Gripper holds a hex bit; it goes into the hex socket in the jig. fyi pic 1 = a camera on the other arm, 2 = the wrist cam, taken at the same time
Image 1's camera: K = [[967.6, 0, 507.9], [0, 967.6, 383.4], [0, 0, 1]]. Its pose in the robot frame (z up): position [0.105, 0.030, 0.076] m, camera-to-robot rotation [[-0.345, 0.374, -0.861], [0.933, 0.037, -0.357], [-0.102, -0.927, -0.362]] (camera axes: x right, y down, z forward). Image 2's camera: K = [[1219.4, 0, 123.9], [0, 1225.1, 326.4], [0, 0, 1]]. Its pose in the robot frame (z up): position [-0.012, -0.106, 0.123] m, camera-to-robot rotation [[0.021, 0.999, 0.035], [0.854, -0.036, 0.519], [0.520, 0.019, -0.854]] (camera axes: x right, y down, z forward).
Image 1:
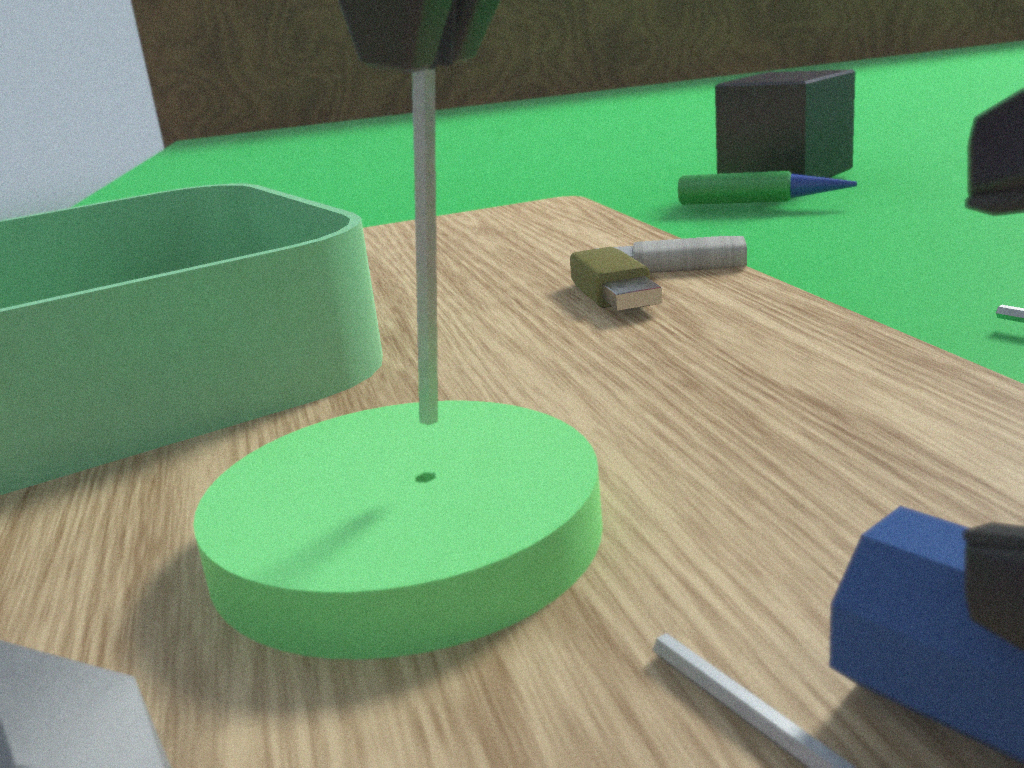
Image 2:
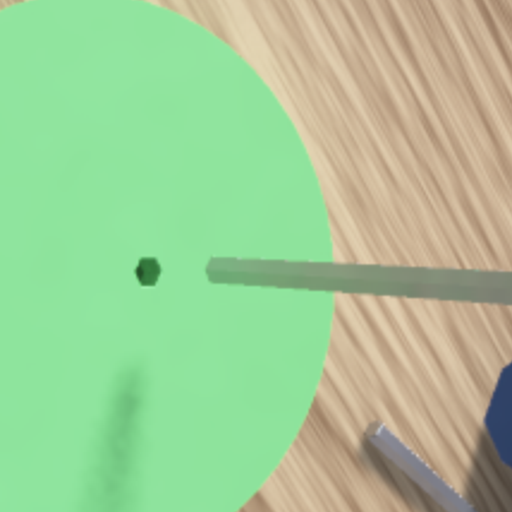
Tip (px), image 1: [428, 420]
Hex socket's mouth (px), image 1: [425, 477]
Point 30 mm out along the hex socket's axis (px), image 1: [397, 289]
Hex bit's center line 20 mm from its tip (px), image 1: [426, 296]
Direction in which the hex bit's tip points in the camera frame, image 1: [-0.03, 0.88, 0.47]
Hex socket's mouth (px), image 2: [148, 272]
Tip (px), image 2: [214, 269]
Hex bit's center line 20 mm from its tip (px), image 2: [368, 279]
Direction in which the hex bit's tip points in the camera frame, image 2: [-0.65, -0.08, 0.76]
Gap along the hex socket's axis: 9.6 mm
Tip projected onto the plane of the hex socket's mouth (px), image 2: [163, 271]
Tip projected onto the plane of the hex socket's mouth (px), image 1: [436, 478]
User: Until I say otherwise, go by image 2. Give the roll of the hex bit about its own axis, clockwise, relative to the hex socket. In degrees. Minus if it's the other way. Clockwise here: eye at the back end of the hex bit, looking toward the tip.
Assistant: 2
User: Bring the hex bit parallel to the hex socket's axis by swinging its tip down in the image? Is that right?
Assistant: Yes
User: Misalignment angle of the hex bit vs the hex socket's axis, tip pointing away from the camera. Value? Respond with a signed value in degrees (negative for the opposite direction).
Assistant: -9
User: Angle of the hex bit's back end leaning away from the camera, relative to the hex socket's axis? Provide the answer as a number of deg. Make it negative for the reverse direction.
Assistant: 9
